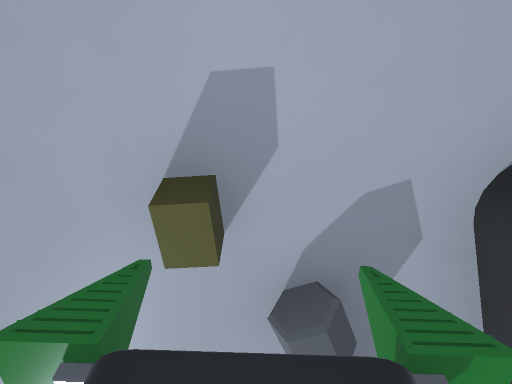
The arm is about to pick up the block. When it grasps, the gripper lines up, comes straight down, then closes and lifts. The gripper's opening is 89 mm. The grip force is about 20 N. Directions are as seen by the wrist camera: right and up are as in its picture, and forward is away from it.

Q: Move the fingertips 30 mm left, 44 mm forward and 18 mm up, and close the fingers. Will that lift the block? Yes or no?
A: Yes

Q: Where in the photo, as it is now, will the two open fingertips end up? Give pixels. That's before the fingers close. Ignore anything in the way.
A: [120, 215] and [281, 220]
